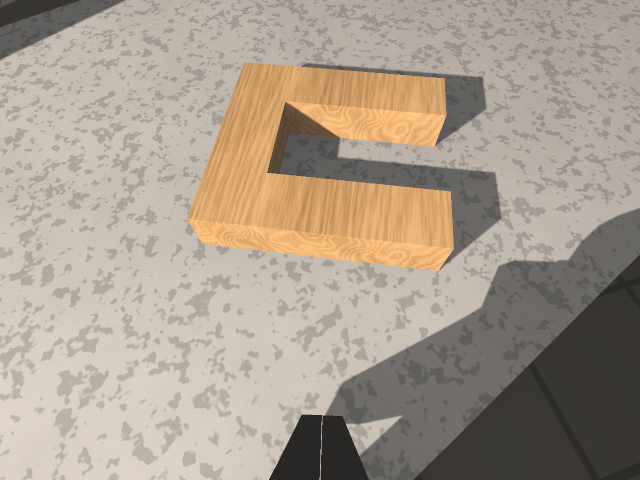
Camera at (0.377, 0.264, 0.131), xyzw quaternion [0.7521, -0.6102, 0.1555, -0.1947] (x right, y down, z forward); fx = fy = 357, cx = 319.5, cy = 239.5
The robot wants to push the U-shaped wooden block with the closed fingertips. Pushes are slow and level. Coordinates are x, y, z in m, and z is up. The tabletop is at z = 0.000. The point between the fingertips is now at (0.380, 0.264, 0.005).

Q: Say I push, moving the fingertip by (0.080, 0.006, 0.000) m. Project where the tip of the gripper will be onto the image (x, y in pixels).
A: (345, 211)

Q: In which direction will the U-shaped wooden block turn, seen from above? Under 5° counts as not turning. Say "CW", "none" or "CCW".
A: CCW
